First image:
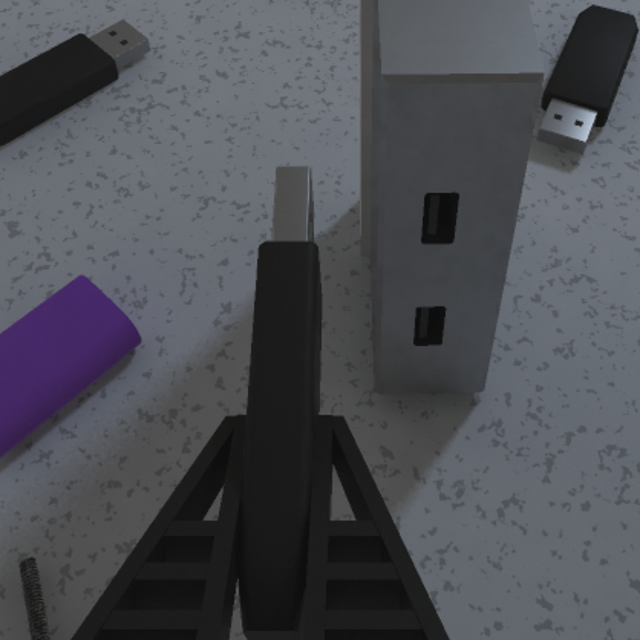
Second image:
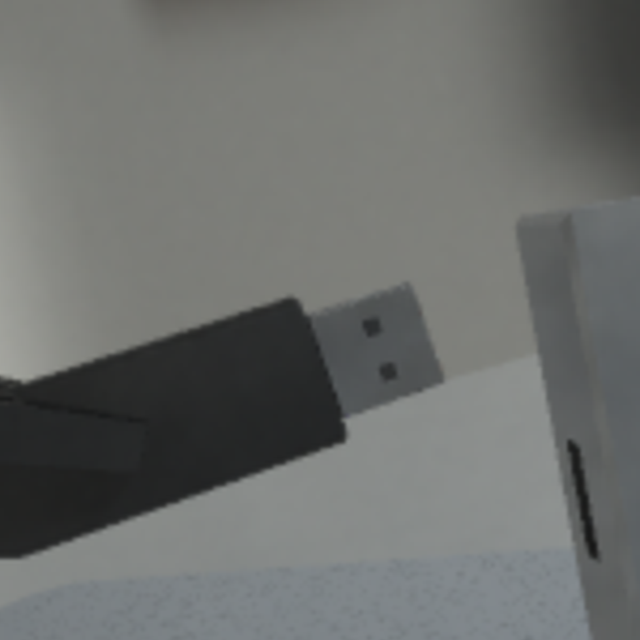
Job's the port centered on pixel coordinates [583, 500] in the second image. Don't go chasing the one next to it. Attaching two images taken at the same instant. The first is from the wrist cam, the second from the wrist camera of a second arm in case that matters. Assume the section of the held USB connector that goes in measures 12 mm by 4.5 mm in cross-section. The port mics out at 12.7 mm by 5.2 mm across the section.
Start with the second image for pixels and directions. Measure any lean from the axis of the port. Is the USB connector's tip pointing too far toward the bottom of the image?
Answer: No
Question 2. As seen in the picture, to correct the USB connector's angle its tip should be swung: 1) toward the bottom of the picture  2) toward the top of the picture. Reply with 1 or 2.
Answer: 1
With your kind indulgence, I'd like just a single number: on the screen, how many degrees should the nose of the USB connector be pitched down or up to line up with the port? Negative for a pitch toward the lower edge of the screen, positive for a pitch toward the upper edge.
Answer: -8°
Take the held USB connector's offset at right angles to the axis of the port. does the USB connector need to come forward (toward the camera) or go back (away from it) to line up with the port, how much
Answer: forward, 18 mm
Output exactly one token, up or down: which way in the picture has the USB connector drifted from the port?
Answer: up
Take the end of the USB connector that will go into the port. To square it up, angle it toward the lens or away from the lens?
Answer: Away from the lens
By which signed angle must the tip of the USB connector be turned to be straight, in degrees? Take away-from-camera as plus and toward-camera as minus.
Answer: +2°
